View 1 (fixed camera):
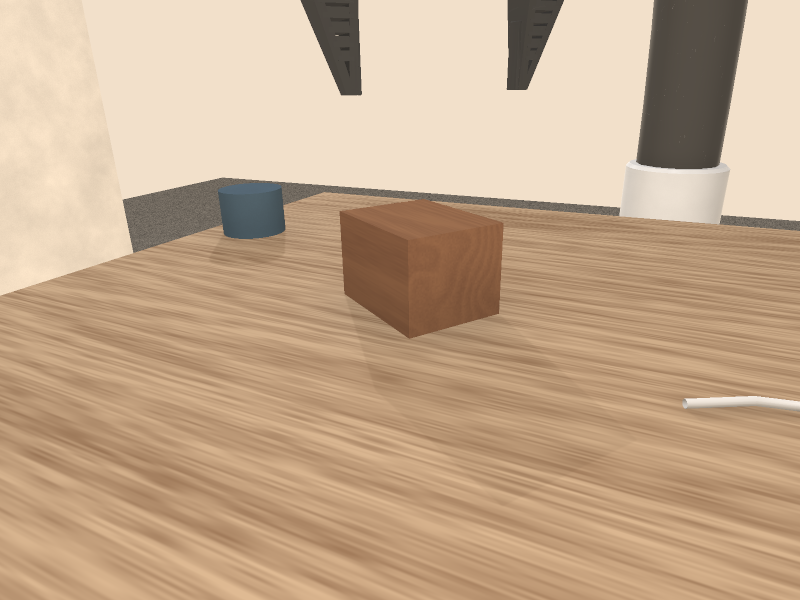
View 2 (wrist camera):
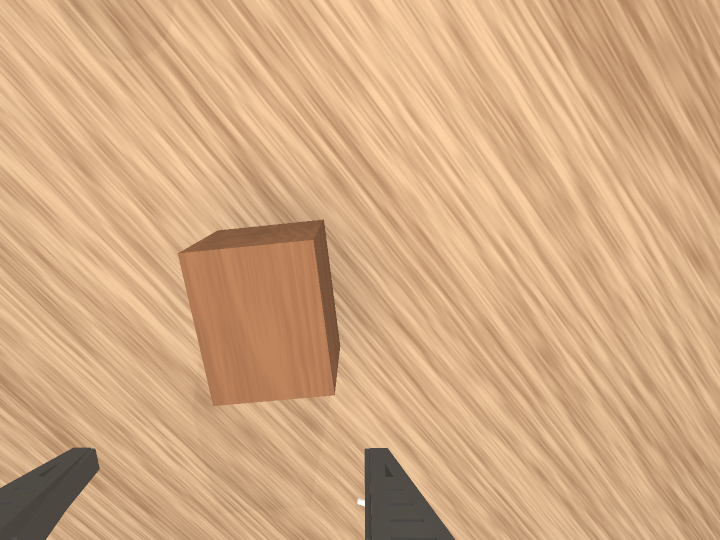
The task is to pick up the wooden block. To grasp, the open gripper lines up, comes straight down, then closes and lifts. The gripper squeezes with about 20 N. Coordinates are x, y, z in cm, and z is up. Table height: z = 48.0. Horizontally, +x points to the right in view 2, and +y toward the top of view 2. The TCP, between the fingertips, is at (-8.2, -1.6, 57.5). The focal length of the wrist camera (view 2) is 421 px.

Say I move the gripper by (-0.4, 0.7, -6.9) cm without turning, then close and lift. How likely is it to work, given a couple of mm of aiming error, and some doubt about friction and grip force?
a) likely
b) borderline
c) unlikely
a

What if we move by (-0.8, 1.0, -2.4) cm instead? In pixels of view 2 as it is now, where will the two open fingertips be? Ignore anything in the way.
(113, 375) and (337, 375)

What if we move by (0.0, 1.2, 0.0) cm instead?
(90, 419) and (364, 419)

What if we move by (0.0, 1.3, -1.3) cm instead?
(117, 387) and (364, 387)
